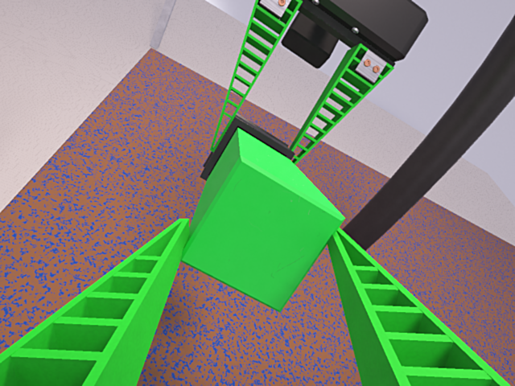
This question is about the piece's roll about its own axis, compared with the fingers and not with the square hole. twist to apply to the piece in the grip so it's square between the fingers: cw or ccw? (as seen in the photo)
ccw
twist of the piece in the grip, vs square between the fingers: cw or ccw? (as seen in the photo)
cw
